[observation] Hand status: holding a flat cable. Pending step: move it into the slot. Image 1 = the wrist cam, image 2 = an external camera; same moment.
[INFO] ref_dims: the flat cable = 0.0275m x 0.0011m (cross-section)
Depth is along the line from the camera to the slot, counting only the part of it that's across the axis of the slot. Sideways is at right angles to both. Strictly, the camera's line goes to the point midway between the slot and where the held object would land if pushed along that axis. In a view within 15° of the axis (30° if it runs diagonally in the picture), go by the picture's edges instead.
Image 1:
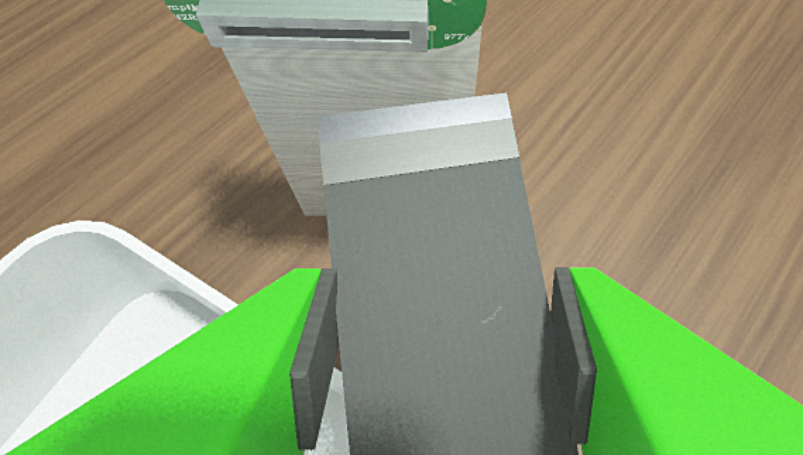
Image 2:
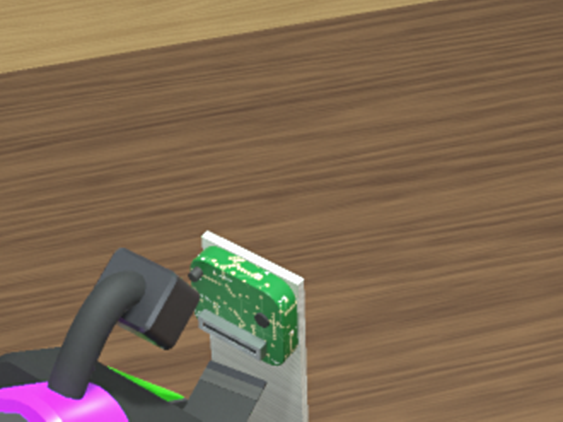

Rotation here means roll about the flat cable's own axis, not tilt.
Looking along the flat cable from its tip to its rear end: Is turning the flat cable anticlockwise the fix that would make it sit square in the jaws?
No
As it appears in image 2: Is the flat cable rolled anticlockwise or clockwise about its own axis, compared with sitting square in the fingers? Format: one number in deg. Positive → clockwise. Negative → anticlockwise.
3.1
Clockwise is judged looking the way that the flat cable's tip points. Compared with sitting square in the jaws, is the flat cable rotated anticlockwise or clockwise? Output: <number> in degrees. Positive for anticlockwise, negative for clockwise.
-3.1
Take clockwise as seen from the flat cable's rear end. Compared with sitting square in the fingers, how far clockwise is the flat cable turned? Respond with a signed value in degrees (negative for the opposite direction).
3.1
